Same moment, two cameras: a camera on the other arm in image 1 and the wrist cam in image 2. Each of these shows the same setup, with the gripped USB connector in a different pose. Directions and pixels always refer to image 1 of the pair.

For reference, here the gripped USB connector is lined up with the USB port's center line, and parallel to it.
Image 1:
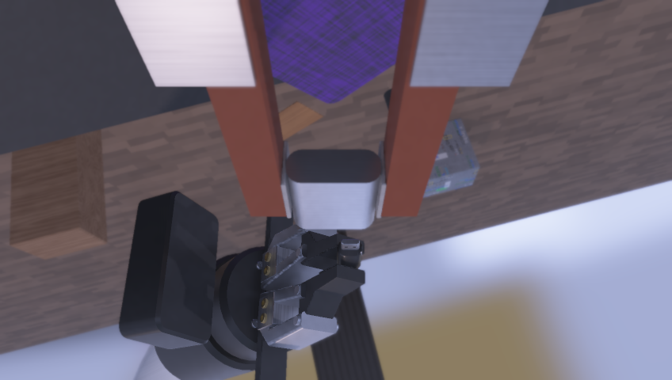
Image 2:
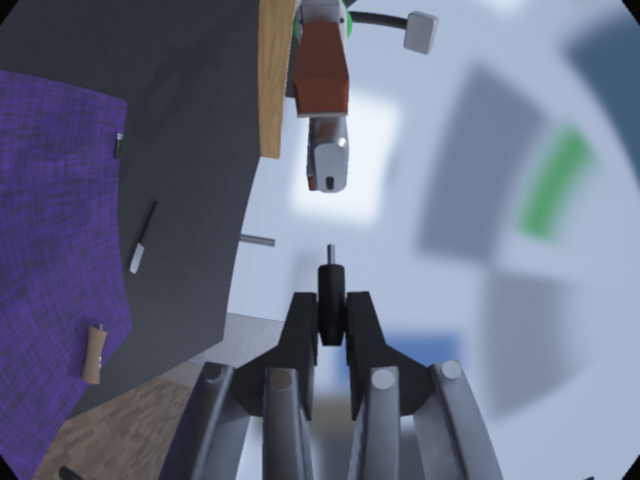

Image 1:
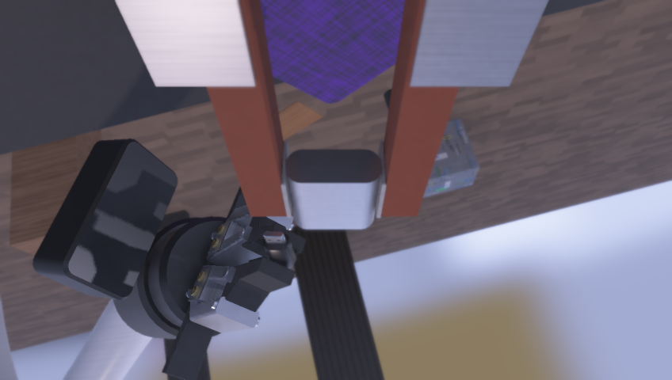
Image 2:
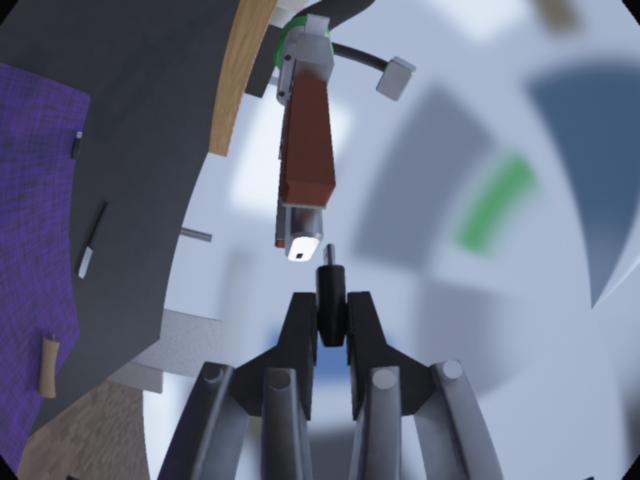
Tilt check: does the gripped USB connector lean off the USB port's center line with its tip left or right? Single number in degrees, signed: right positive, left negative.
-4

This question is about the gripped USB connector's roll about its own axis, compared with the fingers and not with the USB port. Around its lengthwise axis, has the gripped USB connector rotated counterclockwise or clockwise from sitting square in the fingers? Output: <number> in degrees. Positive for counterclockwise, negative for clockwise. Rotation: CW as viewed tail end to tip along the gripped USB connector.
-13

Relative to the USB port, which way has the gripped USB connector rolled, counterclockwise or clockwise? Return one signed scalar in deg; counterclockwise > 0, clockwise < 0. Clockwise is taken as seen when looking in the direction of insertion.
+3
